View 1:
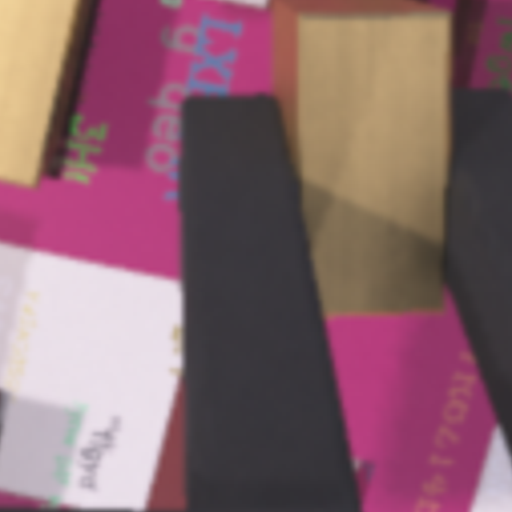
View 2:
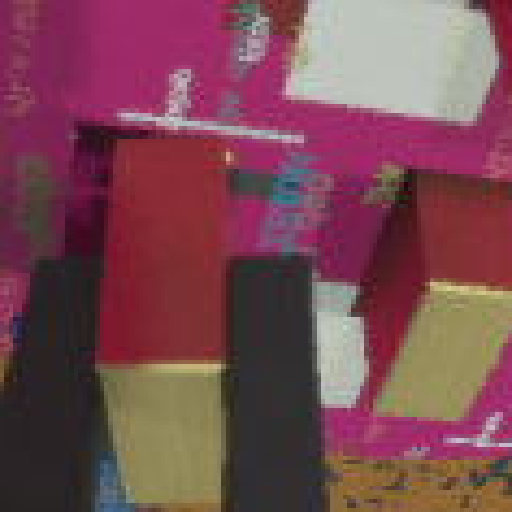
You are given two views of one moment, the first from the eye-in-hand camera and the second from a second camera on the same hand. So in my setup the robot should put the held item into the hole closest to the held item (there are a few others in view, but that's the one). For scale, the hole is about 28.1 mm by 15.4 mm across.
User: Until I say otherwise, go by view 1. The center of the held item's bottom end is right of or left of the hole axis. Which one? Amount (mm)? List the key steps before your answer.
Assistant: Leading end at [331, 116], hole at [389, 109]
Gap along the axis ≈ 0.3 mm
Pushed straight in, it lands at [331, 116]
Its miss has a component of 58.1 px left
Scale that way ≈ 9.73 px/mm
Offset = 58.1 / 9.73 = 6.0 mm
=> Left, 6.0 mm

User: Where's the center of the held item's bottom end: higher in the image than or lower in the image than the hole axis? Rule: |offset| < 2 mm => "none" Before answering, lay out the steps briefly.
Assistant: Leading end at [331, 116], hole at [389, 109]
Gap along the axis ≈ 0.3 mm
Pushed straight in, it lands at [331, 116]
Its miss has a component of 5.5 px down in the image
Scale that way ≈ 9.65 px/mm
Offset = 5.5 / 9.65 = 0.6 mm
=> none

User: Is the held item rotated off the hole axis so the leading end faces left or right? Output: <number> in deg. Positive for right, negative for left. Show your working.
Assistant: Leading end at [331, 116]
30 mm back along its center line: [368, 161]
If it were straight, that would be at [372, 157]
The difference has a component of 4.1 px left
At about 11.99 px/mm, that's 4.1 / 11.99 = 0.3 mm
Its tail end leans asin(0.3 / 30) = 1° that way, so its leading end points right
=> +1

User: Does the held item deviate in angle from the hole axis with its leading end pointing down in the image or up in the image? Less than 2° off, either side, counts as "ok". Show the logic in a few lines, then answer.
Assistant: Leading end at [331, 116]
30 mm back along its center line: [368, 161]
If it were straight, that would be at [372, 157]
The difference has a component of 3.2 px down in the image
At about 11.83 px/mm, that's 3.2 / 11.83 = 0.3 mm
Its tail end leans asin(0.3 / 30) = 1° that way, so its leading end points up in the image
=> ok

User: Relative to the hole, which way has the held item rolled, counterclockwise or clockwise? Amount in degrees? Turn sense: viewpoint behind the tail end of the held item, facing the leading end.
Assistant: Counterclockwise, 12°

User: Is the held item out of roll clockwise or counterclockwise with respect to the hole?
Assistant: Counterclockwise
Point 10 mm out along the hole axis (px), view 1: [404, 120]
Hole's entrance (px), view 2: [129, 214]
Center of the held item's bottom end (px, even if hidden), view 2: [177, 212]
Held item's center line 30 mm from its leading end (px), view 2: [170, 413]
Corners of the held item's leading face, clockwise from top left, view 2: [120, 139], [220, 135], [228, 277], [139, 279]
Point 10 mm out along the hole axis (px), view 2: [123, 275]
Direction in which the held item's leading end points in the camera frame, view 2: [-0.02, -0.72, 0.70]
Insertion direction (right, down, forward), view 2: [0.00, -0.72, 0.69]
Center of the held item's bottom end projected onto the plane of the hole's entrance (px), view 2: [177, 210]
